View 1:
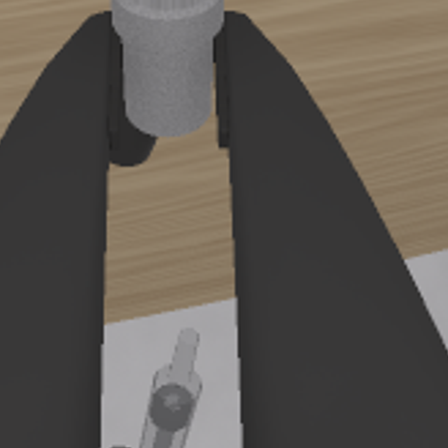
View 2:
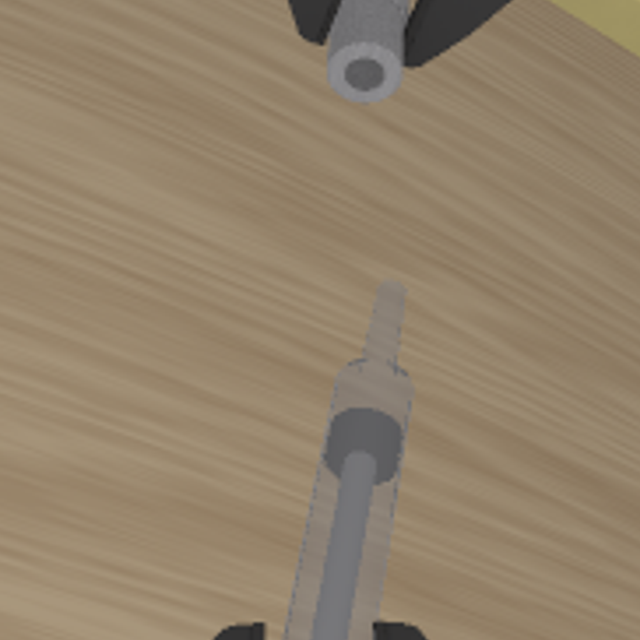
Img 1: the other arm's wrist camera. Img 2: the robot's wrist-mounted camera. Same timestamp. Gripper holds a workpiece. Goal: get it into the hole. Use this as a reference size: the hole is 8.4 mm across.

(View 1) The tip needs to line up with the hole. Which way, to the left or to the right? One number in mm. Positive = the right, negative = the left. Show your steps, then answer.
Tip at [189, 335], hole at [168, 107]
Gap along the axis ≈ 67.4 mm
Pushed straight in, it lands at [193, 129]
Its miss has a component of 25.2 px to the right
Scale that way ≈ 5.68 px/mm
Offset = 25.2 / 5.68 = 4.4 mm
So: -4.4
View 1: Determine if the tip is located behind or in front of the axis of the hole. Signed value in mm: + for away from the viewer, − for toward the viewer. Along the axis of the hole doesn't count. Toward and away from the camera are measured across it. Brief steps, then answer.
View 1: tip at [189, 335], hole at [168, 107]
View 2: tip at [392, 289], hole at [364, 74]
Let g be the gap along the axis, d the offset away from view 1's camera, and s the offset to the right in view 1
s ≈ 4.4 mm
In view 1 it looks 51.6 mm out along the axis: 0.71 g - 0.71 d + 0.01 s = 51.6
In view 2 it looks 35.3 mm out along the axis: 0.57 g + 0.79 d + 0.21 s = 35.3
Solving: g = 67.5 mm, d = -5.2 mm
So: -5.2
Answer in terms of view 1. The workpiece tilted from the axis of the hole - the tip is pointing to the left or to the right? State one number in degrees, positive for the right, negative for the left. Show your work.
Tip at [189, 335]
50 mm back along its center line: [164, 434]
If it were straight, that would be at [187, 433]
The difference has a component of 22.5 px to the left
At about 3.76 px/mm, that's 22.5 / 3.76 = 6.0 mm
Its rear end leans asin(6.0 / 50) = 7° that way, so its tip points to the right
So: 7
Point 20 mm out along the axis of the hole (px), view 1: [169, 181]
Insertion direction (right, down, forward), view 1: [-0.01, -0.72, -0.69]
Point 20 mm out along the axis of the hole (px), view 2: [362, 133]
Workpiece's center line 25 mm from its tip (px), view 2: [372, 399]
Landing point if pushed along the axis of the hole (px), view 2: [394, 59]
